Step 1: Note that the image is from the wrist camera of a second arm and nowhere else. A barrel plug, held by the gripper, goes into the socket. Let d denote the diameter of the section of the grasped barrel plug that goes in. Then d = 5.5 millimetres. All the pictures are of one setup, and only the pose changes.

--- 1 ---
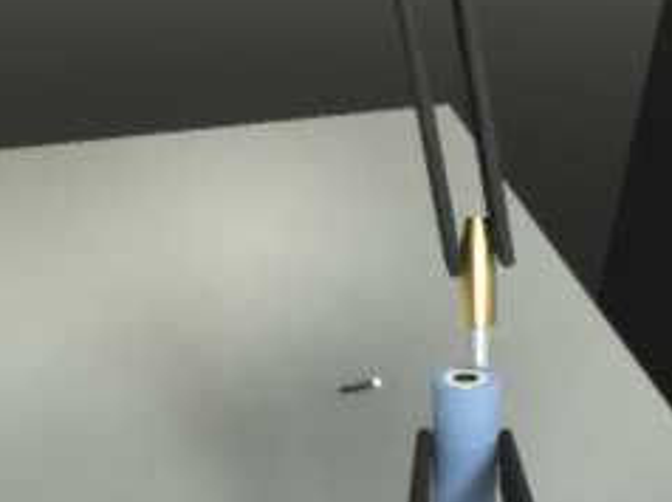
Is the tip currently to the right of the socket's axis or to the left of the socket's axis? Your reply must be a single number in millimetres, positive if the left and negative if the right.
-3.3
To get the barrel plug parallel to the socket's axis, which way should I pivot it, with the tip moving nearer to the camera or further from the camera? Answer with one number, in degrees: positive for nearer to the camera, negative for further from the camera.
-10
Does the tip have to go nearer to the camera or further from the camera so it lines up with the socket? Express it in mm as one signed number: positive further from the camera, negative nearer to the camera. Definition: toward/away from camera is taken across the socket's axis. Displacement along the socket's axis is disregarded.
-4.1

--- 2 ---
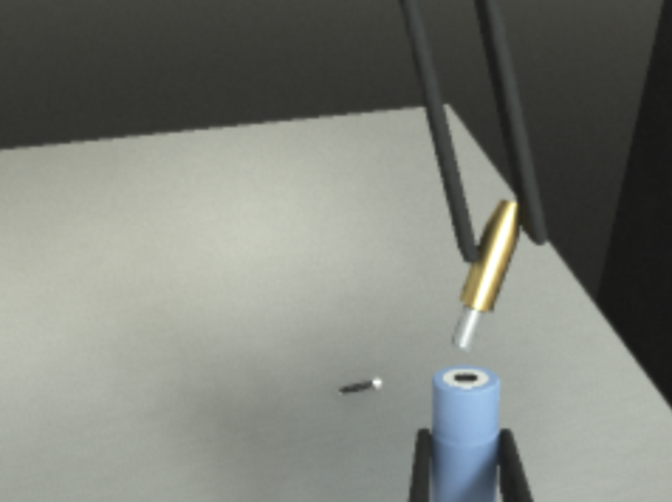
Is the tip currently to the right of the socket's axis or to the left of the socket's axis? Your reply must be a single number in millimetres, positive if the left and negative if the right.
1.4
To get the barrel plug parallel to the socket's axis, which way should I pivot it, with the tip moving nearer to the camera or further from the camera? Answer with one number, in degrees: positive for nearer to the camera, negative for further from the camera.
-10
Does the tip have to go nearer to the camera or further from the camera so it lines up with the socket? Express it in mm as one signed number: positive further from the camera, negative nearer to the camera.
0.5

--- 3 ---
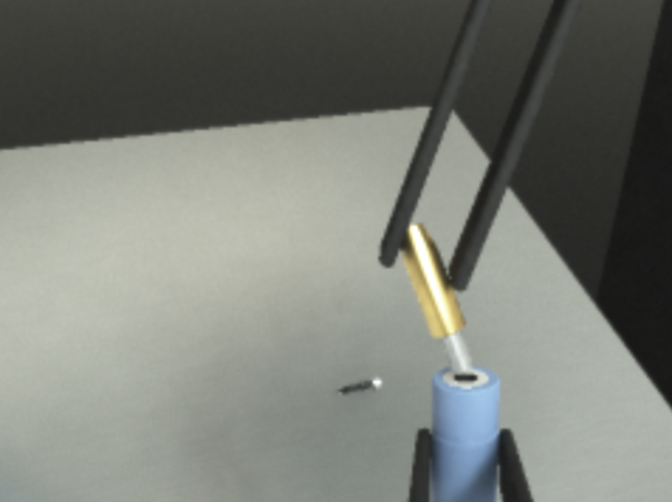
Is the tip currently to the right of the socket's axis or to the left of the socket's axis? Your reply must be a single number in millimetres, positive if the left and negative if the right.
0.3
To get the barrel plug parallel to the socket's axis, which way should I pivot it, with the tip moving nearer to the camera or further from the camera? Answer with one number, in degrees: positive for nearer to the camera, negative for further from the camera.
-4
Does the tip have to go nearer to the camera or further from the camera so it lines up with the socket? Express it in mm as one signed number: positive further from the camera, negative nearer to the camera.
2.0

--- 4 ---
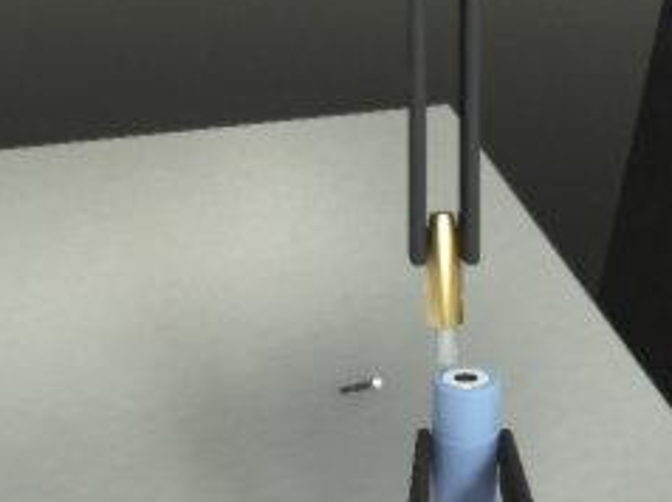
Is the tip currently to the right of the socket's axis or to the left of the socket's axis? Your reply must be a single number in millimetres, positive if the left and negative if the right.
4.9
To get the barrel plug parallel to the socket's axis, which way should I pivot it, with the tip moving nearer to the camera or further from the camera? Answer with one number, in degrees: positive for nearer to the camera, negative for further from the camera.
-1
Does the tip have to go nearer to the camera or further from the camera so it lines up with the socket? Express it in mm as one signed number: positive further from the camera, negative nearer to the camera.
-0.3

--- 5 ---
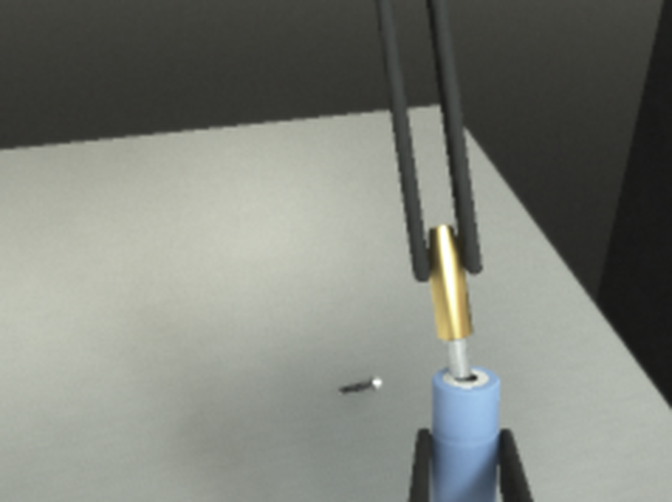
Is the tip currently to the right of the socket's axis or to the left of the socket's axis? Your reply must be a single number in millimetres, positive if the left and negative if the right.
1.1
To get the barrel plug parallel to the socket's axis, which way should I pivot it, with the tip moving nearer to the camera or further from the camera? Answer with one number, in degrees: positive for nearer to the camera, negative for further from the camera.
-4
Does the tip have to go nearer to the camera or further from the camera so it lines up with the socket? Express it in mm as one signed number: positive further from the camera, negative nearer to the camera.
0.7

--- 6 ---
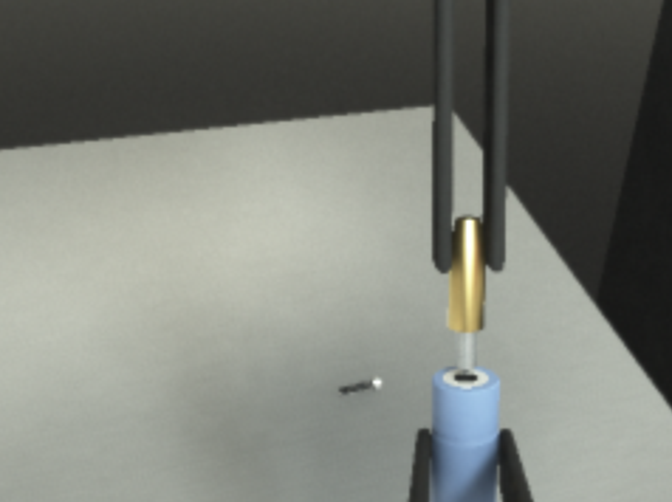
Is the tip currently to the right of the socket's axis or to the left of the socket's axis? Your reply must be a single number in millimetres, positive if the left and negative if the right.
0.0
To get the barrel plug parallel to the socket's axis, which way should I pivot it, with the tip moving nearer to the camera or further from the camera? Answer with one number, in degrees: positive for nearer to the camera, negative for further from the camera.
0
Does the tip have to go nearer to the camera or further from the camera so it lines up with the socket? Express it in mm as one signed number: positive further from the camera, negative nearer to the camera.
0.0

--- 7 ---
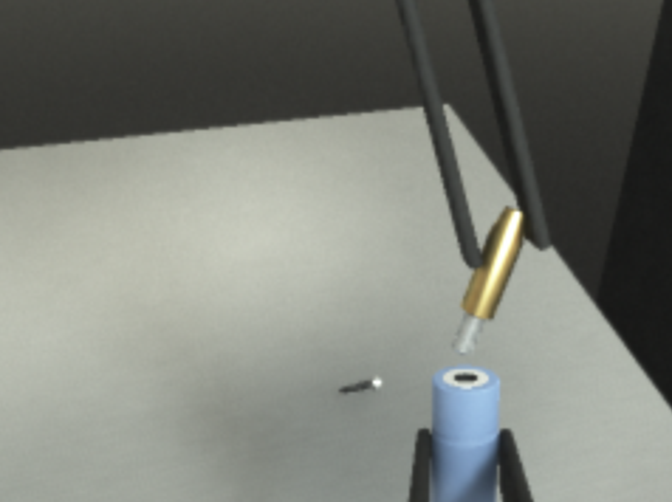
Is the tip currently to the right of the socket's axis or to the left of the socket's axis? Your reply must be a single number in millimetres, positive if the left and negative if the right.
1.2
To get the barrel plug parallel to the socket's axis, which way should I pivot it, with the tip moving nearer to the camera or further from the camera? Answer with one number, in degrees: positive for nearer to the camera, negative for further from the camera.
-3
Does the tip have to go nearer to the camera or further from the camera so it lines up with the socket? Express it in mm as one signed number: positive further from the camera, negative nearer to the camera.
-1.0
